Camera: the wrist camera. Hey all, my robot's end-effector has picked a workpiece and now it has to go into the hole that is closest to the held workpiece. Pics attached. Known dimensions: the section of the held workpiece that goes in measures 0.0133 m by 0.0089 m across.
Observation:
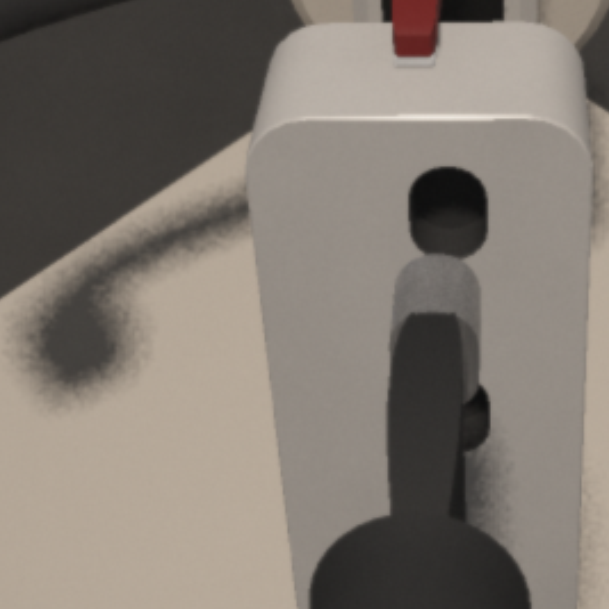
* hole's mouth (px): (448, 214)
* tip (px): (438, 301)
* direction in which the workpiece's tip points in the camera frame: [0.02, -0.60, 0.80]
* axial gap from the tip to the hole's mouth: 29.1 mm
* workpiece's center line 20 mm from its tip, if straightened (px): (431, 430)
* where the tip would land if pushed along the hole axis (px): (445, 154)

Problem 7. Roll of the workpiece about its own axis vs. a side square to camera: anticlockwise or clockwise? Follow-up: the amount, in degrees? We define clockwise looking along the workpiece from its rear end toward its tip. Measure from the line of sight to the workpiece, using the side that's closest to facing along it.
4° anticlockwise

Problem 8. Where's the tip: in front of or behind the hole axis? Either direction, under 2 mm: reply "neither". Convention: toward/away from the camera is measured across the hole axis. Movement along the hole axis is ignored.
in front

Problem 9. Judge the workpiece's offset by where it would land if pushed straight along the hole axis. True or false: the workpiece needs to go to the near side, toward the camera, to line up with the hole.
False

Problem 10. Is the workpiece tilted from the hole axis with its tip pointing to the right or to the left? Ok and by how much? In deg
0°
